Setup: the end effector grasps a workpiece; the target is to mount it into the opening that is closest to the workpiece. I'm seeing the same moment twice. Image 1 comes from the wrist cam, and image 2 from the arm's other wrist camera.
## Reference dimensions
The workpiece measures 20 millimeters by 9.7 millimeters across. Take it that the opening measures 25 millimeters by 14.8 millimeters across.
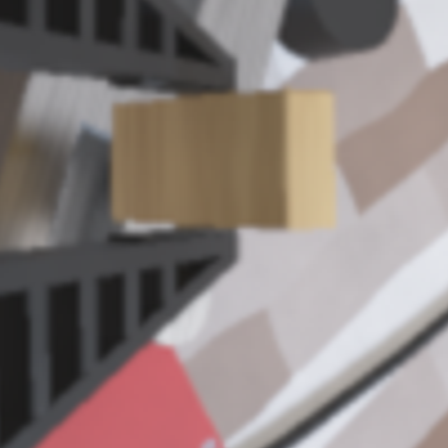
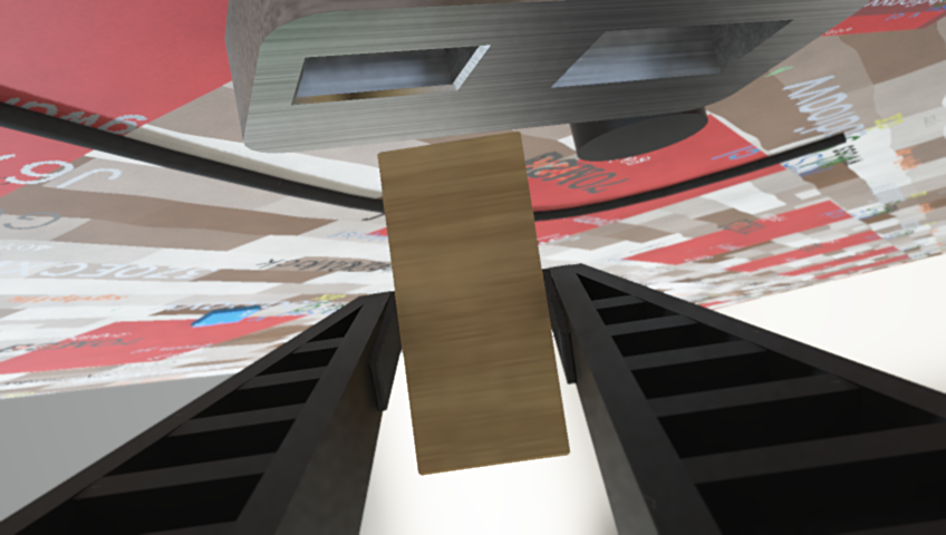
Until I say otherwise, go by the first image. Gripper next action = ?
Tilt the workpiece's tail end 4.0° toward the top of the picture, pivoting on its tip. Twist it 21.9° clockwise, as seen from its tail end. Shift the workpiece 7 mm toward the bottom of the picture. Then slide it straight in.
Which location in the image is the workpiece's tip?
(134, 162)
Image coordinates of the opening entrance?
(97, 205)
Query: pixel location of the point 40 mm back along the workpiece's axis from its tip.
(292, 159)
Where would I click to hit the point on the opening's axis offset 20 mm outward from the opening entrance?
(164, 199)
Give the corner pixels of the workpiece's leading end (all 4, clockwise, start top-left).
(111, 103), (157, 105), (158, 219), (111, 221)
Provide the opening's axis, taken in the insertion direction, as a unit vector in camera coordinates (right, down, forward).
[-0.73, 0.07, 0.68]
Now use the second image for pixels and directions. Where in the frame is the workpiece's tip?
(451, 151)
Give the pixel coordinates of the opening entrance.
(388, 75)
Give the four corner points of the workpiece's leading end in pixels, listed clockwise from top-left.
(376, 151), (520, 129), (520, 150), (388, 170)
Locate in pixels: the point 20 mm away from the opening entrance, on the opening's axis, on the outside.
(415, 206)
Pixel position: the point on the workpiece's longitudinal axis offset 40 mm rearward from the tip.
(491, 432)
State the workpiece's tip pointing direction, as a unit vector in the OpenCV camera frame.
[-0.14, -0.98, 0.16]
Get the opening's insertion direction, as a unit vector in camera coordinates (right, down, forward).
[-0.21, -0.97, 0.15]
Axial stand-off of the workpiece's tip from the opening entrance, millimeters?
13 mm
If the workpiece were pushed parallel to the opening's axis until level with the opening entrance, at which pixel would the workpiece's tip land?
(432, 63)
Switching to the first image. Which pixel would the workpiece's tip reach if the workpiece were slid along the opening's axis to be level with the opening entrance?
(91, 168)
